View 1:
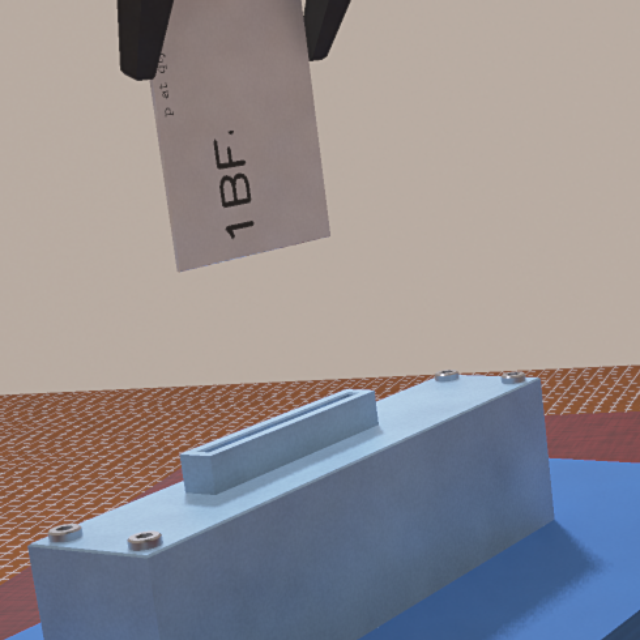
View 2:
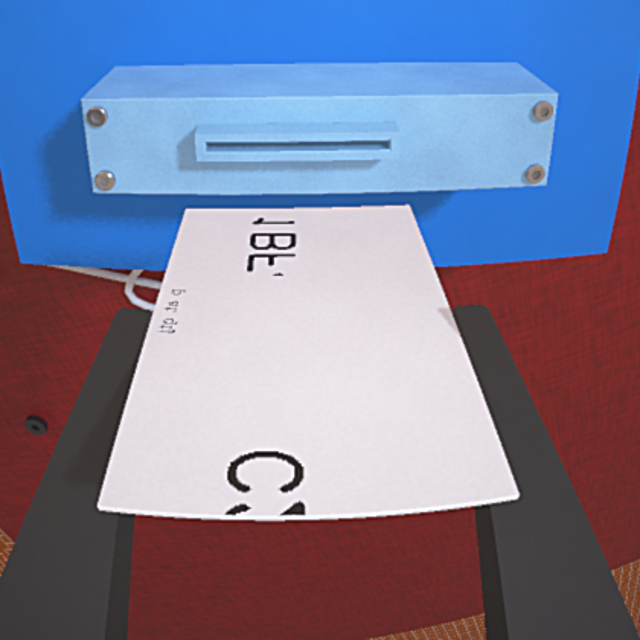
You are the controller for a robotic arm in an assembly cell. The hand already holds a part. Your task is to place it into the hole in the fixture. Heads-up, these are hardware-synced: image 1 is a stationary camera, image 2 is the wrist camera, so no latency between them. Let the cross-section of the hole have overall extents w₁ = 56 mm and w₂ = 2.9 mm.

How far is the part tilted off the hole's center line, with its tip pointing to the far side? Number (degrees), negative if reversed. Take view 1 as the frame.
-1
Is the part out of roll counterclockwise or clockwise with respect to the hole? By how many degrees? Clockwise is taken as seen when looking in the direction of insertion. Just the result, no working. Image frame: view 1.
0°
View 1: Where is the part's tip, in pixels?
(258, 253)
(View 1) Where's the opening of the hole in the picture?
(283, 420)
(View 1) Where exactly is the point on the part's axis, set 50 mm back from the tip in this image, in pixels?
(229, 38)
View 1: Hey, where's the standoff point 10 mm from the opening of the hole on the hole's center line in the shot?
(277, 380)
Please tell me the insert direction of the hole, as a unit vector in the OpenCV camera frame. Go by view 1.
[0.08, 0.97, 0.22]
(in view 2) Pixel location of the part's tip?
(297, 209)
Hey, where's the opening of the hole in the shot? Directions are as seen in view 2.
(297, 147)
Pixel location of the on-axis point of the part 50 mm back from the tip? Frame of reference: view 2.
(302, 343)
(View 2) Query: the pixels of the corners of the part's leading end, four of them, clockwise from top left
(191, 208), (403, 205), (403, 208), (192, 211)
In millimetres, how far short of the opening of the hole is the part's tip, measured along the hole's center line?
41.0 mm
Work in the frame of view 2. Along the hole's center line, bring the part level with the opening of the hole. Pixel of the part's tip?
(297, 146)
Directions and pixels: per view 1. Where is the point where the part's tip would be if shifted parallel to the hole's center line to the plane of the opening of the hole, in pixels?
(281, 420)
